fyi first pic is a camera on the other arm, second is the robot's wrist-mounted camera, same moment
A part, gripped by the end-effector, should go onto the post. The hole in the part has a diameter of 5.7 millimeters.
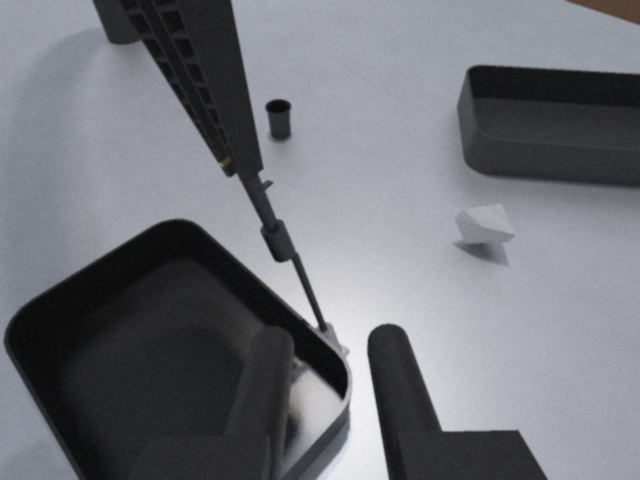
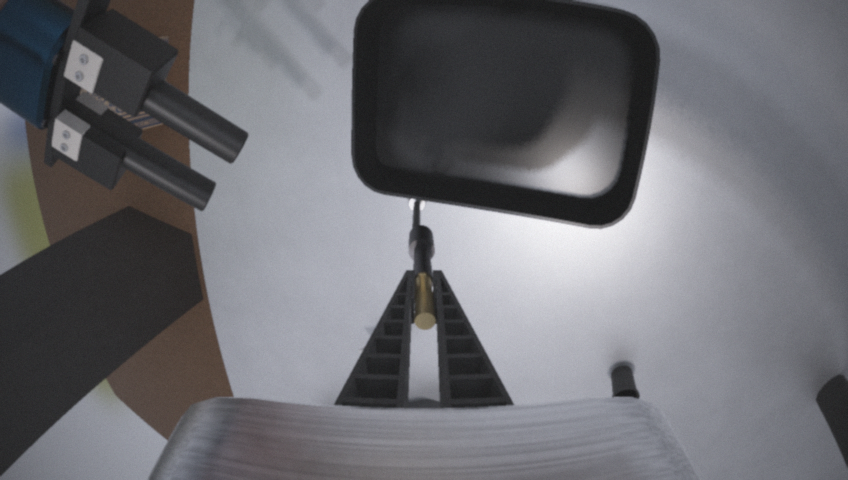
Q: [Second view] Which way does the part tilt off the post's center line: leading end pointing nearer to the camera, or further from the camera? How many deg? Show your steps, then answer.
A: If it were straight, the part would be seen about 23° from end-on
It's seen about 22° from end-on
Its rear end leans 23 - 22 = 1° nearer to the camera, so its leading end points further from the camera
Answer: Further, 1°

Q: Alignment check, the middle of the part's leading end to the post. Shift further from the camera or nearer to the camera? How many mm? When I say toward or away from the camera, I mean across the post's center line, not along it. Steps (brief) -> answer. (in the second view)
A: The second view: leading end at (420, 236), post at (415, 240)
The first view: leading end at (284, 254), post at (294, 255)
Let g be the gap along the axis, d the offset away from the second view's camera, and s the offset to the right in the second view
s ≈ 2.8 mm
In the second view it looks -2.7 mm out along the axis: 0.4 g + 0.92 d - 0.02 s = -2.7
In the first view it looks 2.3 mm out along the axis: 0.77 g + 0.31 d + 0.55 s = 2.3
Solving: g = 2.6 mm, d = -4.0 mm
Answer: Further, 4.0 mm

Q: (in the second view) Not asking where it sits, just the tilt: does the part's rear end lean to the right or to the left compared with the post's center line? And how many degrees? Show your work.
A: Leading end at (420, 236)
50 mm back along its center line: (423, 279)
If it were straight, that would be at (421, 281)
The difference has a component of 1.8 px to the right
At about 2.34 px/mm, that's 1.8 / 2.34 = 0.8 mm
Its rear end leans asin(0.8 / 50) = 1° that way, so its leading end points to the left
Answer: Right, 1°
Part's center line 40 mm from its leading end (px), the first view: (258, 196)
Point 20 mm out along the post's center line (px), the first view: (283, 227)
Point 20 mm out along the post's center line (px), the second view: (415, 256)
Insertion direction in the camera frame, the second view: [-0.01, -0.40, 0.92]
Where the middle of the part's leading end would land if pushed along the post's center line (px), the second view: (420, 234)
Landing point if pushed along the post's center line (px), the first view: (286, 258)

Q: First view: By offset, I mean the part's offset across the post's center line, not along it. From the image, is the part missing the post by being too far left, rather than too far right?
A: Yes

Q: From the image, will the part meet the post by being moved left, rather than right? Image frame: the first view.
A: No
